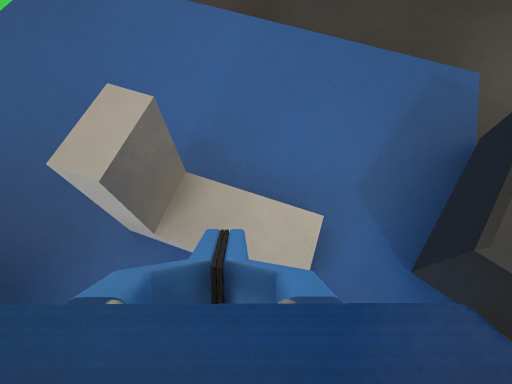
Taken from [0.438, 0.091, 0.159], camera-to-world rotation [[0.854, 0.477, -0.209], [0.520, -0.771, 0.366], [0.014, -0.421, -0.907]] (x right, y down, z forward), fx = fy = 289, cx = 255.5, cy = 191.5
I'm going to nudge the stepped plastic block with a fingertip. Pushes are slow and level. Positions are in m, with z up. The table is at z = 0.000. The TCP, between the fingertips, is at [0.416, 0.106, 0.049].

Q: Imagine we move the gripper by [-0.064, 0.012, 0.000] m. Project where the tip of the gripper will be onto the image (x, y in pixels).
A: [120, 157]

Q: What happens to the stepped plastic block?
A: It slides, and turns clockwise by about 20° (seen from above).

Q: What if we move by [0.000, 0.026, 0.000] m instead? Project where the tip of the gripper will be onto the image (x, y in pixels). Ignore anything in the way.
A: [260, 202]

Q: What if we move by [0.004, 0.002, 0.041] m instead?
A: [231, 222]

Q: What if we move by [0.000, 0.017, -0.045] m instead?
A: [250, 247]
